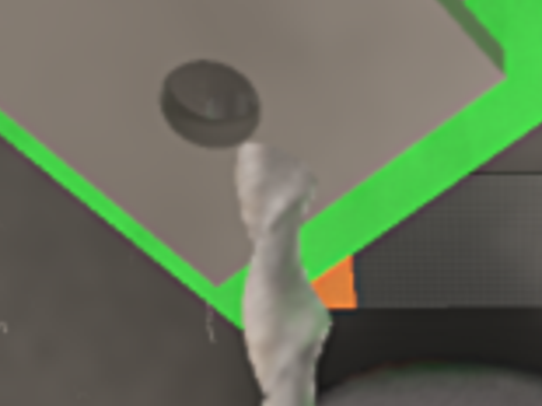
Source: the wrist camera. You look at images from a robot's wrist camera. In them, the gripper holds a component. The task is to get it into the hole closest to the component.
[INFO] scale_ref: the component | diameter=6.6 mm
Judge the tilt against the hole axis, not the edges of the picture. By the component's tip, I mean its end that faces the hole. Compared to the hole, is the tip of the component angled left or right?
Left.
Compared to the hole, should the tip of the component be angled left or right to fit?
Right.
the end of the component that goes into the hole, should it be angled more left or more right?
right
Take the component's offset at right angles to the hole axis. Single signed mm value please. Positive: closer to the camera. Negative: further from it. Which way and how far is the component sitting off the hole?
1.9
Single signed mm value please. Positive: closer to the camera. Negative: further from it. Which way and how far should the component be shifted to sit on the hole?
-1.9
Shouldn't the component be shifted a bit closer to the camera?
No
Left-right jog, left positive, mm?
6.1 mm
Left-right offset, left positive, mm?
-6.1 mm
